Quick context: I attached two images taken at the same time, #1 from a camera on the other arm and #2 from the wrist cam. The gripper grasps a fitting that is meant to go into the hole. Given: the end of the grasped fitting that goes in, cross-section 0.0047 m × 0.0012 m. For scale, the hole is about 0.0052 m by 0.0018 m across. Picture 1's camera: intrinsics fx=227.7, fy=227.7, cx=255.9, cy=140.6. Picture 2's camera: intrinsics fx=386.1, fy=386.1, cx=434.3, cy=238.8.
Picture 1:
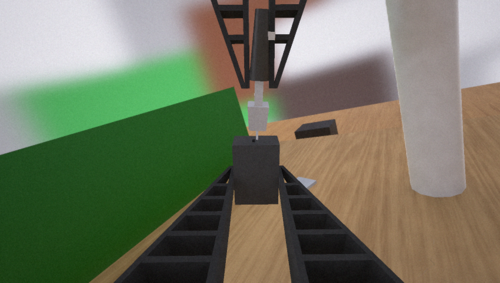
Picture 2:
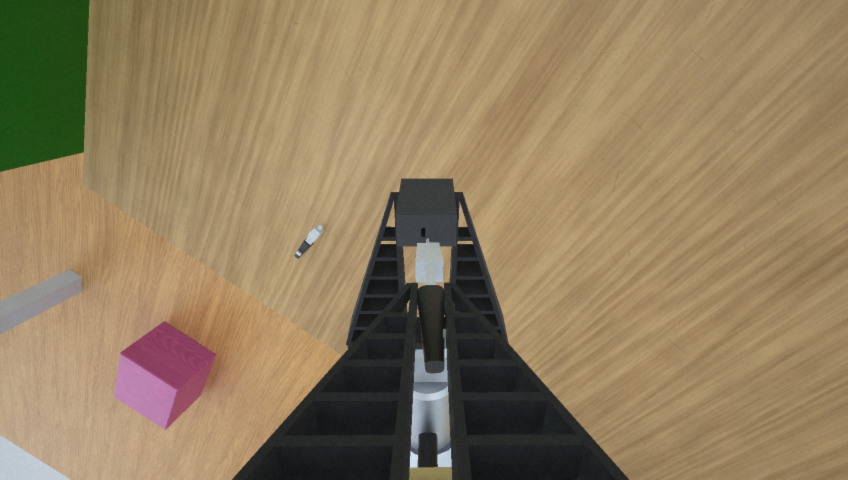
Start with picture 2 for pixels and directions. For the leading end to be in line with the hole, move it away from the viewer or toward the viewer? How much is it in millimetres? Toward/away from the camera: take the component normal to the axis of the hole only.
Toward, 3.2 mm

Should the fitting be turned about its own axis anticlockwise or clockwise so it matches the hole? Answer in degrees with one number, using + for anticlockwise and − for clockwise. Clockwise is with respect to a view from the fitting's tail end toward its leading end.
0

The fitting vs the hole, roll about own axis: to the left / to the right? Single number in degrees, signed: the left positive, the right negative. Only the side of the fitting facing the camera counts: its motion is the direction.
0

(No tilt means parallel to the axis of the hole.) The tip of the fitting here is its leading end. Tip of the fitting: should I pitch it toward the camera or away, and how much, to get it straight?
Away, 5°

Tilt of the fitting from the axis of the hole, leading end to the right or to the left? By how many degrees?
Left, 3°
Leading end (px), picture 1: x=256, y=138
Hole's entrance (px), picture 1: x=253, y=140
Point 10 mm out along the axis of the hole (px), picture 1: x=253, y=124
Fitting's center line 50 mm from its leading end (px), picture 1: x=260, y=41
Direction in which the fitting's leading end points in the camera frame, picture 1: [-0.03, 0.91, 0.42]
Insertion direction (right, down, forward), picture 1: [0.01, 0.94, 0.34]
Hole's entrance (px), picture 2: x=423, y=232
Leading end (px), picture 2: x=427, y=242
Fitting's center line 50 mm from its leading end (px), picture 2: x=432, y=333
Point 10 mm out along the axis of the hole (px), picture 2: x=422, y=245
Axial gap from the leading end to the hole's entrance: 2.6 mm
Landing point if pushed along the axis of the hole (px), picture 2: x=427, y=238
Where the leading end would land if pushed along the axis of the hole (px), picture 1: x=256, y=142

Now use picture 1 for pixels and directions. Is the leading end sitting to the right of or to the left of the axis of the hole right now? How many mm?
Right, 1.9 mm

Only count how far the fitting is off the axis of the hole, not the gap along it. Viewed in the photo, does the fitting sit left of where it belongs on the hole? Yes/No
No

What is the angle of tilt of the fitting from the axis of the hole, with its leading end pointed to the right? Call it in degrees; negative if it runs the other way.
-2

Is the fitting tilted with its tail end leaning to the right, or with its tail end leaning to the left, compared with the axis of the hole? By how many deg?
Right, 2°

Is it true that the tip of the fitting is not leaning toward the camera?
Yes

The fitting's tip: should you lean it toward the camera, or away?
toward
